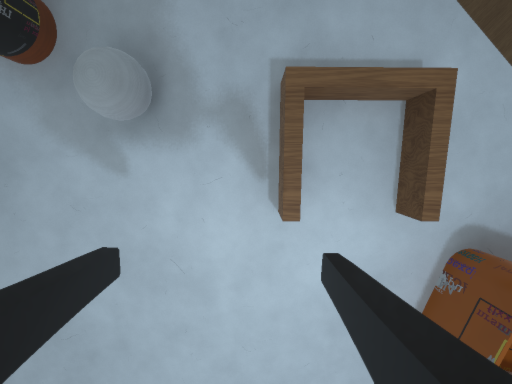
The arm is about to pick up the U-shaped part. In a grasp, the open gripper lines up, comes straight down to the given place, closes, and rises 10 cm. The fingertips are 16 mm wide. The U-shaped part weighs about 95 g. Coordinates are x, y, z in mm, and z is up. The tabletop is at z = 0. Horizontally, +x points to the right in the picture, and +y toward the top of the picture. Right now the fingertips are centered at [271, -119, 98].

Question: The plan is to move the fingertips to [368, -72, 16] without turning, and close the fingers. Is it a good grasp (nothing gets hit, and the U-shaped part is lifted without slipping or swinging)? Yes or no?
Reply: No
